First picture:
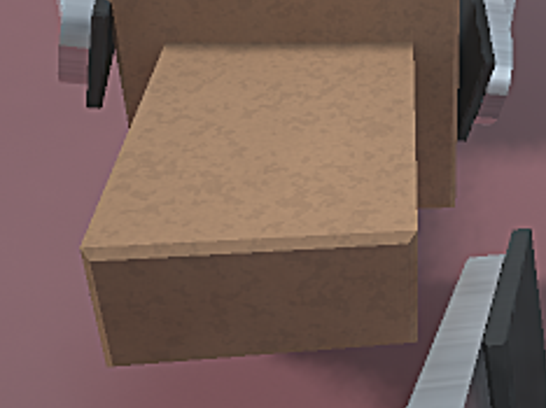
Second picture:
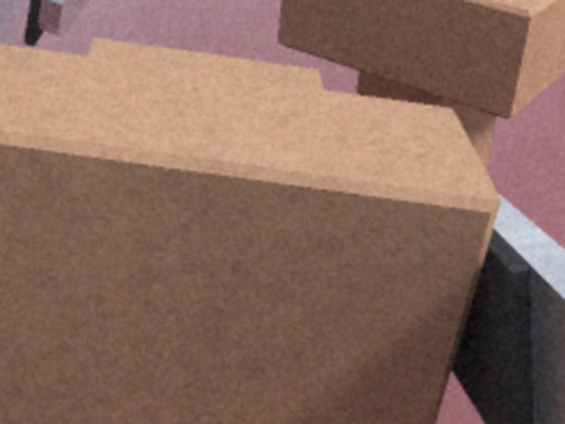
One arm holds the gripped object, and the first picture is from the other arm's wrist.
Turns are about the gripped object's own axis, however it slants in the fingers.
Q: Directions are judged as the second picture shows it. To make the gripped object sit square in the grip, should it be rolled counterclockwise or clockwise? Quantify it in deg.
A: 12° counterclockwise

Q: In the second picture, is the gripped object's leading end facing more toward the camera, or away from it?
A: away
